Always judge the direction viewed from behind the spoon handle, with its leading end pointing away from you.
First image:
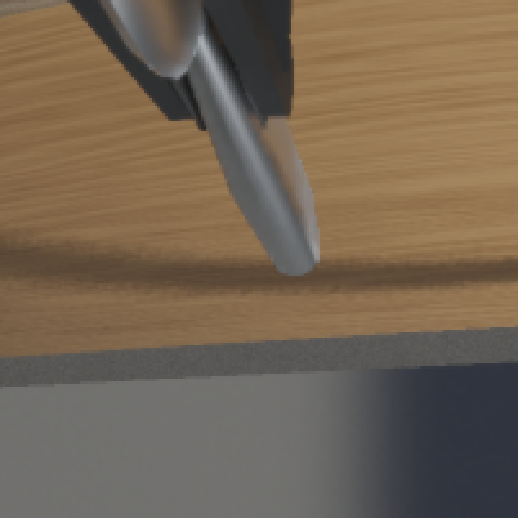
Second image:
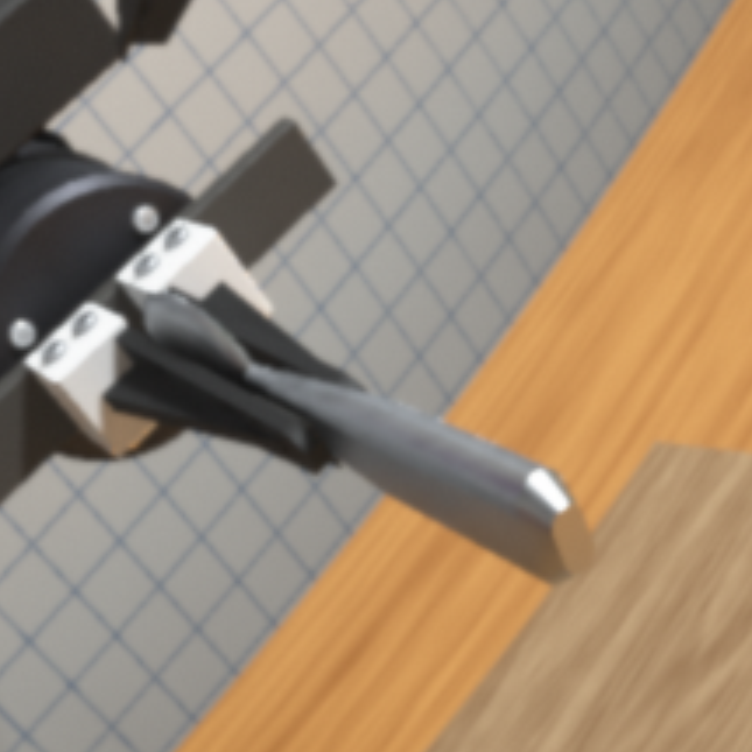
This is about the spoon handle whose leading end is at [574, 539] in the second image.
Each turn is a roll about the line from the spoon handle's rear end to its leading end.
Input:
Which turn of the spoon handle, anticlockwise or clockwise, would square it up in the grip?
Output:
Clockwise
